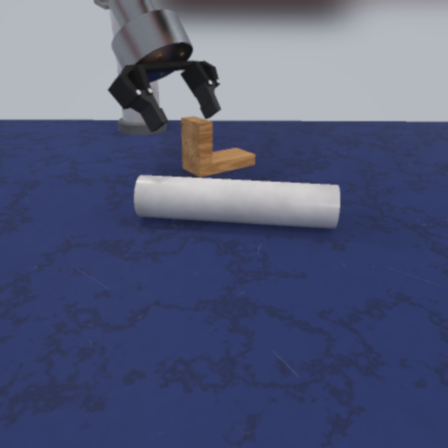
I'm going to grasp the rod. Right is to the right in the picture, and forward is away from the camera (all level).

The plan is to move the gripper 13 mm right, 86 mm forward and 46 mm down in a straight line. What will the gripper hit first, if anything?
The stepped block
